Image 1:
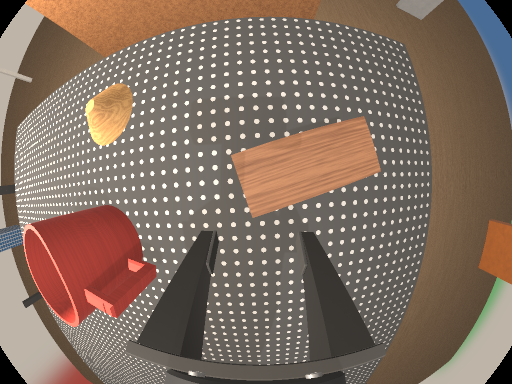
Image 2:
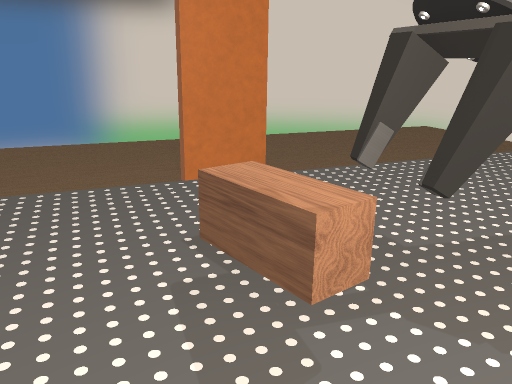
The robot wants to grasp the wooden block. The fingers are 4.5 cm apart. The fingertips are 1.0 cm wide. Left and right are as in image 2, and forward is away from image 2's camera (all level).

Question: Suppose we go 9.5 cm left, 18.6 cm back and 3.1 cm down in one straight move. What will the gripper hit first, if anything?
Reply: The wooden block
